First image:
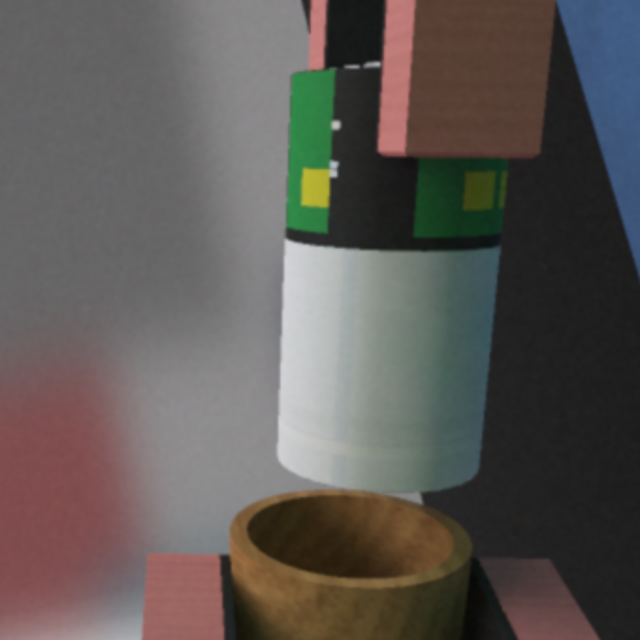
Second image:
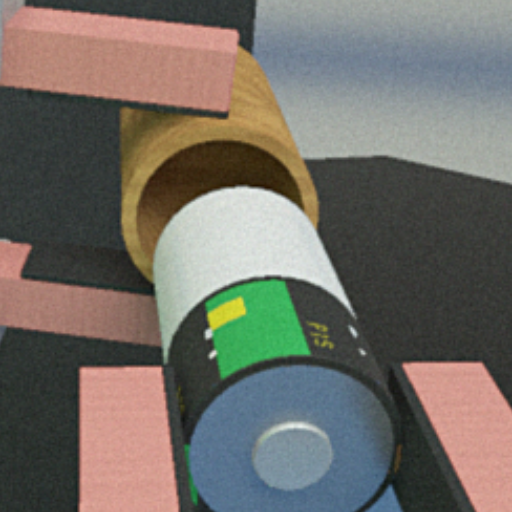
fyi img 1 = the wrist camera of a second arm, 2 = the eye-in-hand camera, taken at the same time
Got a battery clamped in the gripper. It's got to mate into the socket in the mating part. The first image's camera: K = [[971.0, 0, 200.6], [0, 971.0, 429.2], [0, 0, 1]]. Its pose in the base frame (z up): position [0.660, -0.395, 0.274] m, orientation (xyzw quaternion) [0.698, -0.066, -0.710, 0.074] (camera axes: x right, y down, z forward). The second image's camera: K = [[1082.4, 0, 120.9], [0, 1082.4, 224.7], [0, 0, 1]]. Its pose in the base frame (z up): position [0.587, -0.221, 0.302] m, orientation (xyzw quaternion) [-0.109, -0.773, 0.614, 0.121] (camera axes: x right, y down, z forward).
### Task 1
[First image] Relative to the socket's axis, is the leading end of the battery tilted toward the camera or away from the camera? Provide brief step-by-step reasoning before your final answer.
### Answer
If it were straight, the battery would be seen about 71° from end-on
It's seen about 72° from end-on
Its back end leans 72 - 71 = 1° away from the camera, so its leading end points toward the camera
=> toward

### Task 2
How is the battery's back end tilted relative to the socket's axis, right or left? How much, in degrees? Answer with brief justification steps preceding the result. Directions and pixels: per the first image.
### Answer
Leading end at [376, 460]
30 mm back along its center line: [388, 281]
If it were straight, that would be at [389, 281]
The difference has a component of 1.3 px left
At about 6.42 px/mm, that's 1.3 / 6.42 = 0.2 mm
Its back end leans asin(0.2 / 30) = 0° that way
=> 0°

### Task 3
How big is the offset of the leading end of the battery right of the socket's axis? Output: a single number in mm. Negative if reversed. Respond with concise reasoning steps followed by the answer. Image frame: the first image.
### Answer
Leading end at [376, 460], socket at [348, 532]
Gap along the axis ≈ 11.9 mm
Pushed straight in, it lands at [371, 526]
Its miss has a component of 22.2 px right
Scale that way ≈ 5.98 px/mm
Offset = 22.2 / 5.98 = 3.7 mm
=> 3.7

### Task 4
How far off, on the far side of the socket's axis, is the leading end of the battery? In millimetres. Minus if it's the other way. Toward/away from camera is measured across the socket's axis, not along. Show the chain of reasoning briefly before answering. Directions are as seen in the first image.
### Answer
The first image: leading end at [376, 460], socket at [348, 532]
The second image: leading end at [237, 264], socket at [219, 218]
Let g be the gap along the axis, d the offset away from the first image's camera, and s the offset to the right in the first image
s ≈ 3.7 mm
In the first image it looks 12.3 mm out along the axis: 0.92 g + 0.4 d = 12.3
In the second image it looks 1.4 mm across the axis (right is positive): 0.87 d - 0.49 s = 1.4
Solving: g = 11.8 mm, d = 3.7 mm
=> 3.7

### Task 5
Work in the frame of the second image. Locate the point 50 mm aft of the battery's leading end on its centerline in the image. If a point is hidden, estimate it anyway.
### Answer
[278, 410]

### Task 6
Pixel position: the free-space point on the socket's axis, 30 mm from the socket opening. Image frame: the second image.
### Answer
[234, 287]

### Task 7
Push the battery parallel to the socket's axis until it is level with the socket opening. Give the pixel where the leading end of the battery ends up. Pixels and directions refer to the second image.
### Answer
[231, 238]
